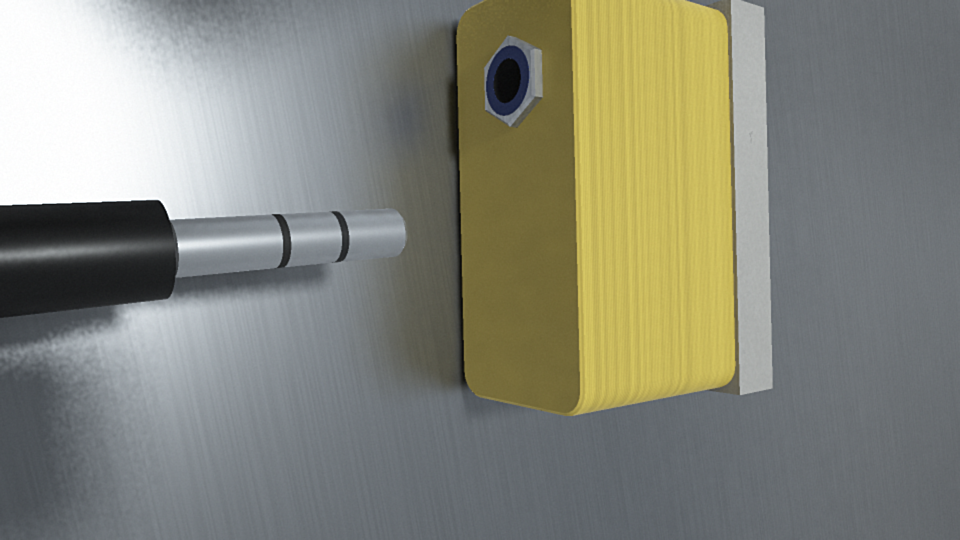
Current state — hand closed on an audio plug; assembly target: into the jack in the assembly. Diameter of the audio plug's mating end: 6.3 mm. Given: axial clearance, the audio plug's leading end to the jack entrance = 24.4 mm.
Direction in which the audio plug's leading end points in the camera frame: [0.79, -0.09, 0.61]
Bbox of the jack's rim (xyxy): [493, 58, 521, 103]
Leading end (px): (398, 232)
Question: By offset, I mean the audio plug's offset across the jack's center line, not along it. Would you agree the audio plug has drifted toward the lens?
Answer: Yes
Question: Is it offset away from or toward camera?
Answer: Toward
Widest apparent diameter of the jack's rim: 45 px
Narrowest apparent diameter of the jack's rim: 27 px
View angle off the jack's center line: 52.3°
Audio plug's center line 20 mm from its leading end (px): (251, 242)
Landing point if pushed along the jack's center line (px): (537, 233)
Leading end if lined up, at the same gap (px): (370, 58)
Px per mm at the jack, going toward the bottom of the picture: 6.5
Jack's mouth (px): (506, 80)
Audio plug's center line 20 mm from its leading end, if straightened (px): (249, 230)
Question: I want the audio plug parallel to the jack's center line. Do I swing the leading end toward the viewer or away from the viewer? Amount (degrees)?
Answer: 2.1° toward
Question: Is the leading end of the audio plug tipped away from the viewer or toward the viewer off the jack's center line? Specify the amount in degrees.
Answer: 2.1° away
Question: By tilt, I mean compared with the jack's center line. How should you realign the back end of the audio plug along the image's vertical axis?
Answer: Tilt it up
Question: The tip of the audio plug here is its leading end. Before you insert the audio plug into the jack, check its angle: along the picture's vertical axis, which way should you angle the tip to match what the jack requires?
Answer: Down
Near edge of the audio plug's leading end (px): (407, 234)
